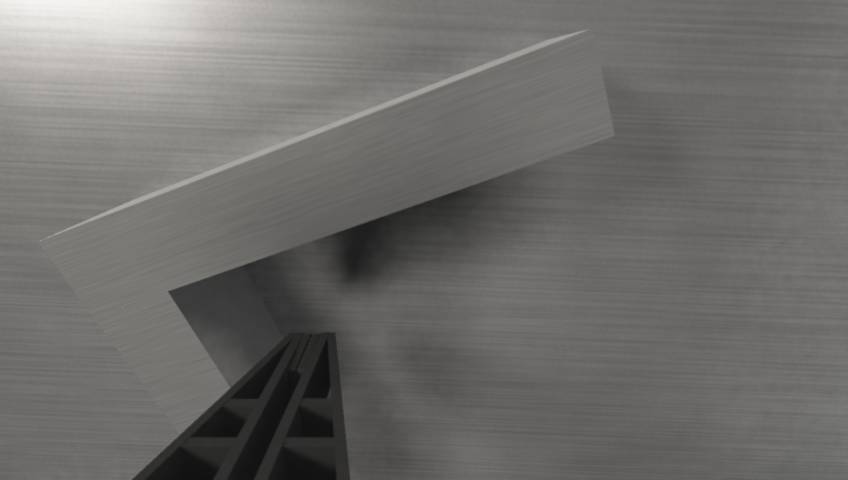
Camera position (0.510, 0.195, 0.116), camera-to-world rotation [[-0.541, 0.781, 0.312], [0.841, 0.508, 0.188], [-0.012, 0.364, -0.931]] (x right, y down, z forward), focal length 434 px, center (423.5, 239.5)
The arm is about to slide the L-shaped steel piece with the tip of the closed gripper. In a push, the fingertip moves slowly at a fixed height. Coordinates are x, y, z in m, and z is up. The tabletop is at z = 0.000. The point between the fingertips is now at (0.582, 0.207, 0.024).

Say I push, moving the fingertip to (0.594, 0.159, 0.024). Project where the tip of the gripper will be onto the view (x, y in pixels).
(117, 299)

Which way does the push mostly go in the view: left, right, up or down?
left

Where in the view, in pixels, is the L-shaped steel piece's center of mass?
(289, 258)

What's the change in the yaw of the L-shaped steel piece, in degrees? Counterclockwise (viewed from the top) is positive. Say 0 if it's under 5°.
-22

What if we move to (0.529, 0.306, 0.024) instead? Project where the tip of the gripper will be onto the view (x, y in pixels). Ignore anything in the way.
(749, 386)

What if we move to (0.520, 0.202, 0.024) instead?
(430, 137)
